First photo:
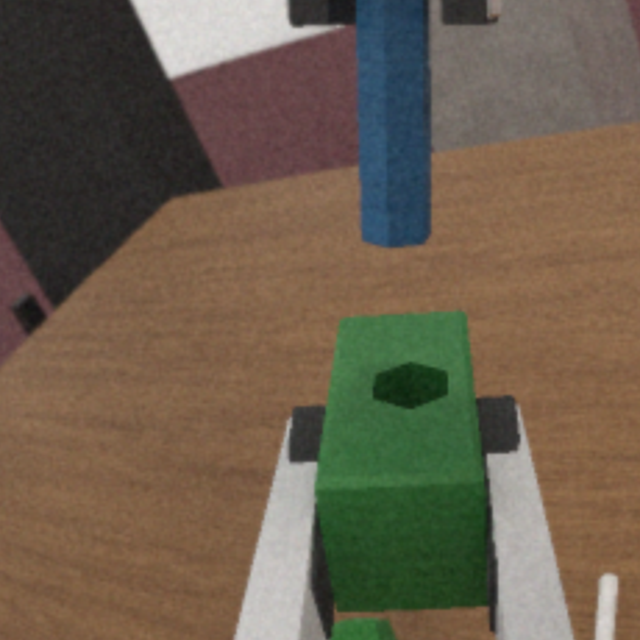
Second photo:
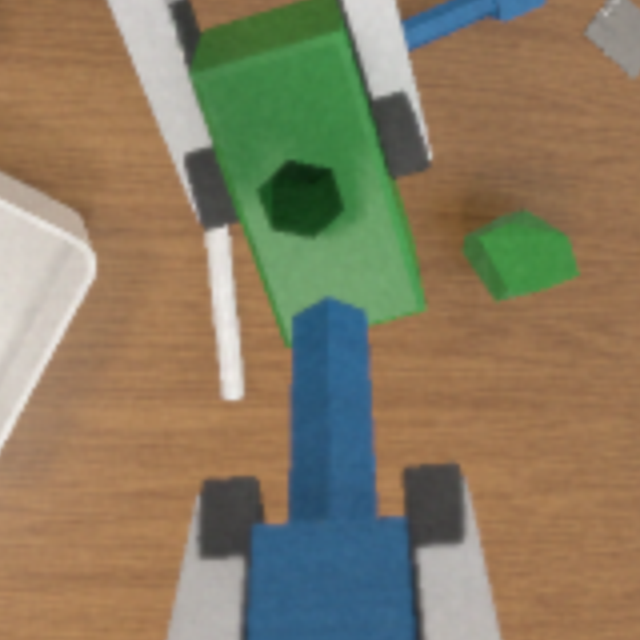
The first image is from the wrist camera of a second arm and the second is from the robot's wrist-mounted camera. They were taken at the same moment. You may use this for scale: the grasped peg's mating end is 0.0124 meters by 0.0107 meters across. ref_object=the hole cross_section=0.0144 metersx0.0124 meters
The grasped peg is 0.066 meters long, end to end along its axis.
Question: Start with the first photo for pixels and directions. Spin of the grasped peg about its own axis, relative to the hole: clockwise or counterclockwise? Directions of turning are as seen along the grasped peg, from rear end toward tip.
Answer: clockwise

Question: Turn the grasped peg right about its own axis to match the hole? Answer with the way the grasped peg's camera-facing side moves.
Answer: yes

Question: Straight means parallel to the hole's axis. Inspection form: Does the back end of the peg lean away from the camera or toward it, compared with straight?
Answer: The back end leans 9° away from the camera.

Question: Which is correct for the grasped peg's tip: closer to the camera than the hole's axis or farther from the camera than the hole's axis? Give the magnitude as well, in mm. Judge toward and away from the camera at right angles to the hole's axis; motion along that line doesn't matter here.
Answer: 12.3 mm farther

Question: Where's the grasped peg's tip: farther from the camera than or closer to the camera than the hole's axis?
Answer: farther

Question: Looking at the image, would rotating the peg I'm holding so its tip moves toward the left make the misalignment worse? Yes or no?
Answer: Yes
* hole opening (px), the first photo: [410, 384]
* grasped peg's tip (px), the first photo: [397, 239]
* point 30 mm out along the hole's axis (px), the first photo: [397, 218]
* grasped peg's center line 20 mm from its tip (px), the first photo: [395, 120]
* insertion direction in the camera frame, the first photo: [0.06, 0.90, 0.42]
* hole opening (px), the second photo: [301, 199]
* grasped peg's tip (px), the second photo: [331, 328]
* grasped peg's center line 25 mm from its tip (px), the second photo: [333, 446]
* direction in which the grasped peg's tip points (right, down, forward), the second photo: [0.00, -0.59, 0.81]
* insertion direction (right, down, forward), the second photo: [-0.01, -0.45, 0.89]
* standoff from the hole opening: 21.1 mm
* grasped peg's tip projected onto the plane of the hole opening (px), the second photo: [329, 265]
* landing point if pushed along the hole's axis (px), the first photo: [405, 346]
